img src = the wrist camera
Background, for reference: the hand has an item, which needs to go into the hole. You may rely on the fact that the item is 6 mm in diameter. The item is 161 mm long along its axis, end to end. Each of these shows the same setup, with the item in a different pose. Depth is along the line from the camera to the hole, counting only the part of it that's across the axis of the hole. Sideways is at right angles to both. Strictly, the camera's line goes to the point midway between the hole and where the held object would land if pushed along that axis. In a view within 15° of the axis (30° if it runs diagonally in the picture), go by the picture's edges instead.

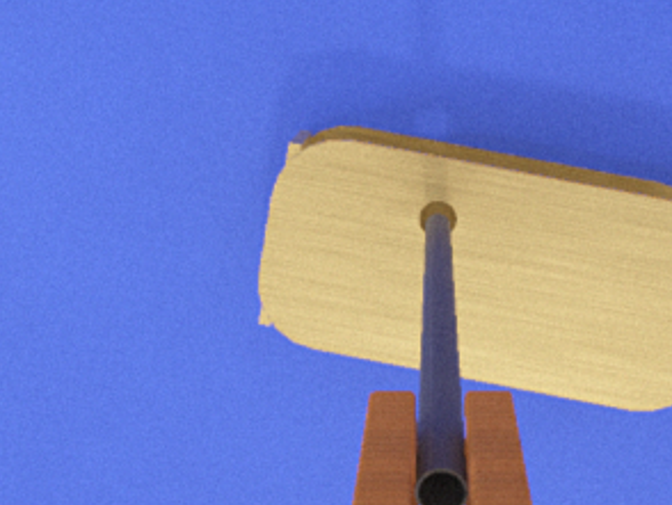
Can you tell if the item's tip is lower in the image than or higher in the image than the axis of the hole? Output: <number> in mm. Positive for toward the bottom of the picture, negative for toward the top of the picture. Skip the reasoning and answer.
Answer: 0.0
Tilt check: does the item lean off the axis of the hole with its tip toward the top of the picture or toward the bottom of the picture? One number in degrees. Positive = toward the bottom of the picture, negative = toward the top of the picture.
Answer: 0.0
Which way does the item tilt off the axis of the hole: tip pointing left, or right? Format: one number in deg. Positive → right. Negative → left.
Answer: 0.0
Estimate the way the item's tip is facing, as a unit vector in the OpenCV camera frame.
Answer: [0.09, -0.26, 0.96]
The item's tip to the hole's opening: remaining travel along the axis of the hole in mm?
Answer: Unclear from nearly end-on: roughly 0 to 21 mm. A look from the side would settle it.

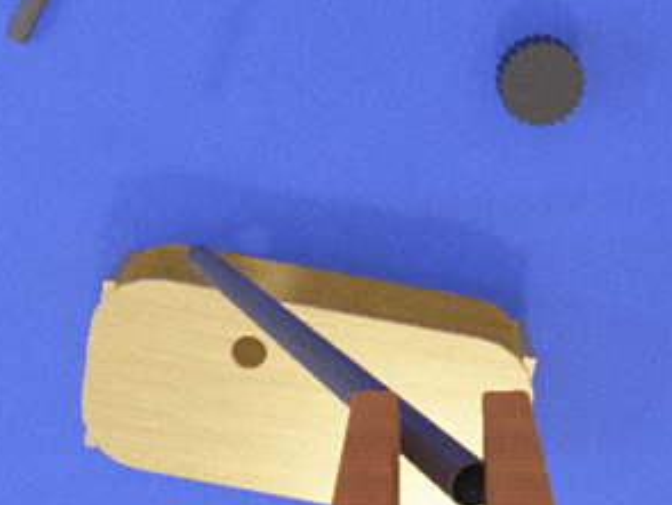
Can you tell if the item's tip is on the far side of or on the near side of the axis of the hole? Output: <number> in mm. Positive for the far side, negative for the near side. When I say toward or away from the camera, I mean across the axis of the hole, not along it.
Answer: -23.6
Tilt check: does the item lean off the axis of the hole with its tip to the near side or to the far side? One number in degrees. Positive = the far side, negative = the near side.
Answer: 15.2
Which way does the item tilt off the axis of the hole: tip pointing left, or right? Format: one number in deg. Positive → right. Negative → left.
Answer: -15.7
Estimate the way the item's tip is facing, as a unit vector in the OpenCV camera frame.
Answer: [-0.28, -0.21, 0.94]
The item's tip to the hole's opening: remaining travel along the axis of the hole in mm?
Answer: 14.7 mm

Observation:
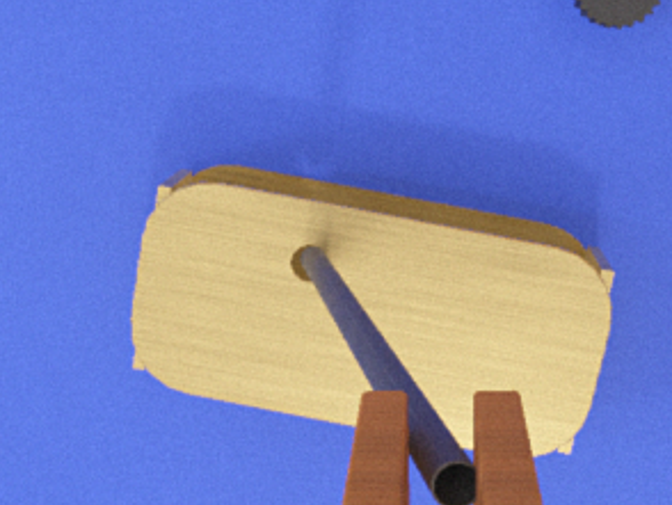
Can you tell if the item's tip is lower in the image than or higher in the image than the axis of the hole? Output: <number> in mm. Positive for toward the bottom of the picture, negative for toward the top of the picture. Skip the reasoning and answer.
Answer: -1.4
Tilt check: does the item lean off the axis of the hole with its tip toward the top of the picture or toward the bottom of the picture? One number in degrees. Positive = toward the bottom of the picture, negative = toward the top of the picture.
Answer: 3.0
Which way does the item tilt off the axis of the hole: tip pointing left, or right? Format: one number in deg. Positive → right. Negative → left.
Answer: -11.0
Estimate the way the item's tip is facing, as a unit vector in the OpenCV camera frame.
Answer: [-0.10, -0.20, 0.97]
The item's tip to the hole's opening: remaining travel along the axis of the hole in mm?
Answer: Unclear from nearly end-on: roughly 0 to 13 mm. A look from the side would settle it.

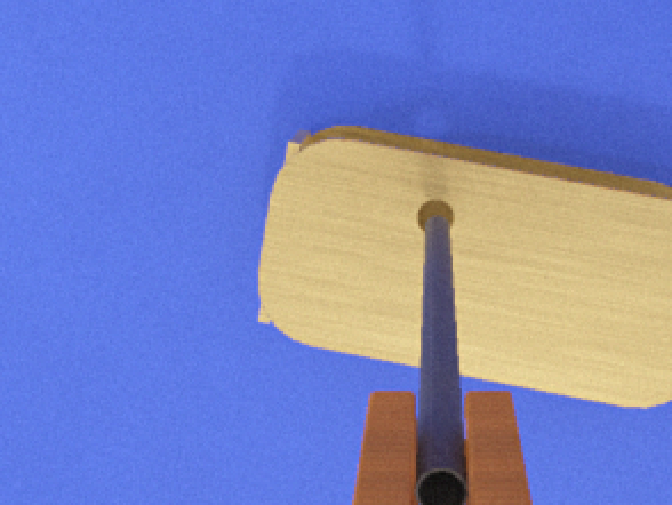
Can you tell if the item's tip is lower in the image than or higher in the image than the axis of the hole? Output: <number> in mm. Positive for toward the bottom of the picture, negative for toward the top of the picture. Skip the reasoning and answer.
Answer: 0.2
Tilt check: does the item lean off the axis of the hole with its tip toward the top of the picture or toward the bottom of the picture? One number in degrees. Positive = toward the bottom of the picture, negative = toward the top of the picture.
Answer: 0.1
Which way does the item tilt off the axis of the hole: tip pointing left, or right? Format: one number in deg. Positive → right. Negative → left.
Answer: 0.0
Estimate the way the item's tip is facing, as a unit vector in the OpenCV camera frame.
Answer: [0.09, -0.25, 0.96]
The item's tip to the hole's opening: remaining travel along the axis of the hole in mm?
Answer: Unclear from nearly end-on: roughly 0 to 24 mm. A look from the side would settle it.

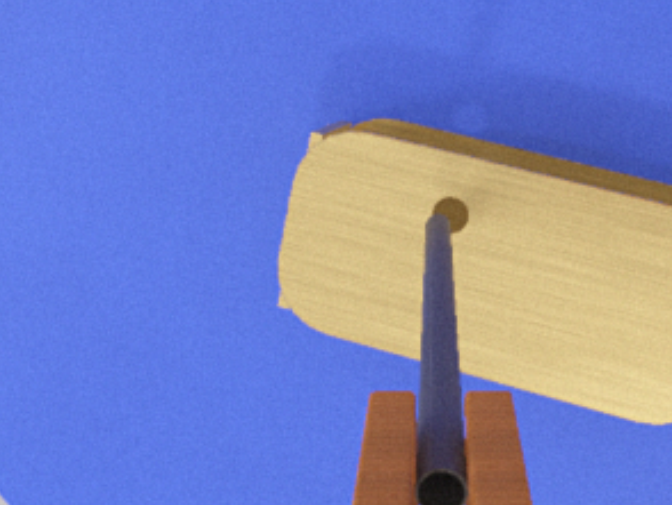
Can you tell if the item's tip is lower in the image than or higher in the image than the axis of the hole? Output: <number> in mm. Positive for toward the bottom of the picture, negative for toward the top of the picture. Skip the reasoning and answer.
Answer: 0.6
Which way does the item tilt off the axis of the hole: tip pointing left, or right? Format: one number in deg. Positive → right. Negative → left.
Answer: -11.3
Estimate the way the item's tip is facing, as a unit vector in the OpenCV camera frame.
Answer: [0.09, -0.26, 0.96]
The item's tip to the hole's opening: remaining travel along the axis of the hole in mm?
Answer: Unclear from nearly end-on: roughly 0 to 24 mm. A look from the side would settle it.

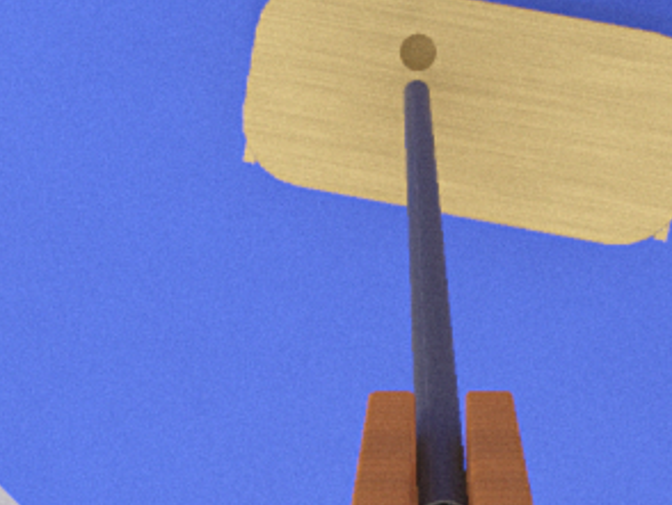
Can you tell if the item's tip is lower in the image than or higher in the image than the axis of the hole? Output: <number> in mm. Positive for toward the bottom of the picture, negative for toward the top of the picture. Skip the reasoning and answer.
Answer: 7.7
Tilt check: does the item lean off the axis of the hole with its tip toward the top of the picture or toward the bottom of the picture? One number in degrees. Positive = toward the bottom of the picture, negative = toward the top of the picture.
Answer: -13.2
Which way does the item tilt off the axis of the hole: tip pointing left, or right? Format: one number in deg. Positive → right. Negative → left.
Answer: -2.2
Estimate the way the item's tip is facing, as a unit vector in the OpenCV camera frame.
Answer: [0.05, -0.46, 0.89]
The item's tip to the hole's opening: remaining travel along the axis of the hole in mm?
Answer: Unclear from nearly end-on: roughly 9 to 43 mm. A look from the side would settle it.
